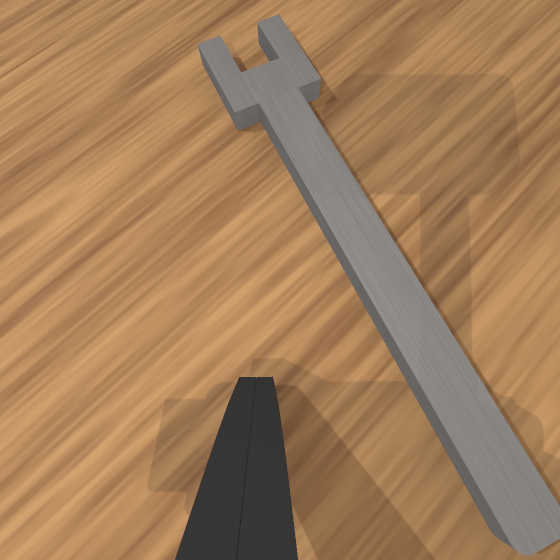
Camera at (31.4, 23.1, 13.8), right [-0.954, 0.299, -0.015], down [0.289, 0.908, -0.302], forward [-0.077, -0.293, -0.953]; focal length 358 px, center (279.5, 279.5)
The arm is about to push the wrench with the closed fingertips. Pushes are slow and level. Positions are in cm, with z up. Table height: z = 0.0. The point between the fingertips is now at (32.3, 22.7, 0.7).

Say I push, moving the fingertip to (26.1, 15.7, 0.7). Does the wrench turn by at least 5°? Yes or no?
No

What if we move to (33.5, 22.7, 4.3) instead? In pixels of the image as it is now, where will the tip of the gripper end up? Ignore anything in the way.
(198, 401)

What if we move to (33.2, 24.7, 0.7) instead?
(247, 457)

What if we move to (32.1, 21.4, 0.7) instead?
(251, 351)

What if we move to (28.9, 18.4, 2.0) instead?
(311, 239)
